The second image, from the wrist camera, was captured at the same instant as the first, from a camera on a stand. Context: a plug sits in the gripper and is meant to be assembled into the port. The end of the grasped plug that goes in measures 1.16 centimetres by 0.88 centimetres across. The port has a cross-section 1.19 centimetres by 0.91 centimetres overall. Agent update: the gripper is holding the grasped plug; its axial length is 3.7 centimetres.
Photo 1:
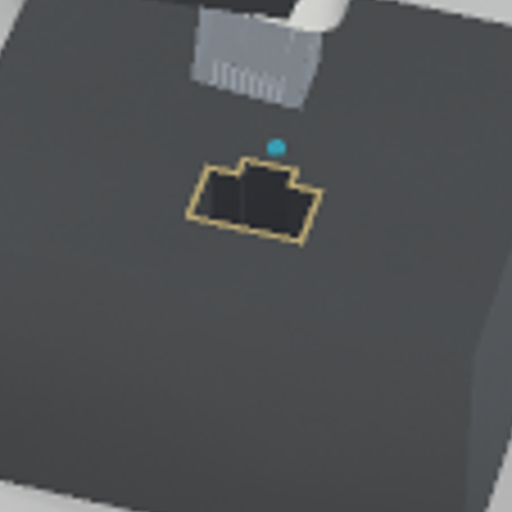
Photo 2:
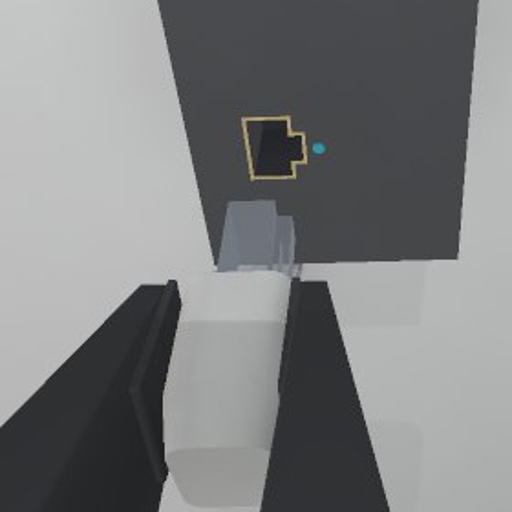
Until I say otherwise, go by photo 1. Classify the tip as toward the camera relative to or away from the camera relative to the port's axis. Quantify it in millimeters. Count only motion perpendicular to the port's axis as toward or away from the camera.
0.0 mm
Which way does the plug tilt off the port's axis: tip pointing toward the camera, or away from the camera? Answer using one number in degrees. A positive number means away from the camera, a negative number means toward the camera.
1
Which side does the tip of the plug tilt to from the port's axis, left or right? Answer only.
left
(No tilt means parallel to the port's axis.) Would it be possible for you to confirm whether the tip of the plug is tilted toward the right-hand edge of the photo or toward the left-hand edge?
It is tilted toward the left-hand edge.
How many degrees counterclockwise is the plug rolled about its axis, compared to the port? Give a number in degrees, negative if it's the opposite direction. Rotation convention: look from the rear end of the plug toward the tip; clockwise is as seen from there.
0
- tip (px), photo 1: (254, 74)
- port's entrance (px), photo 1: (254, 204)
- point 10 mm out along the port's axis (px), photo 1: (254, 140)
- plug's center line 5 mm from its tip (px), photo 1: (259, 41)
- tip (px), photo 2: (256, 227)
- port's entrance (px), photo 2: (269, 148)
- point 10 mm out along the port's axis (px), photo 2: (263, 185)
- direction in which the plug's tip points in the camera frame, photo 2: [-0.03, -0.67, 0.74]
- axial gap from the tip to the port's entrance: 20.1 mm
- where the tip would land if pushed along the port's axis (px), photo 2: (269, 148)
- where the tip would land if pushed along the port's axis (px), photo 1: (254, 204)
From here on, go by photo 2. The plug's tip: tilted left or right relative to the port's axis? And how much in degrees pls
2° left
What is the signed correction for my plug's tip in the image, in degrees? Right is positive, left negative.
2°
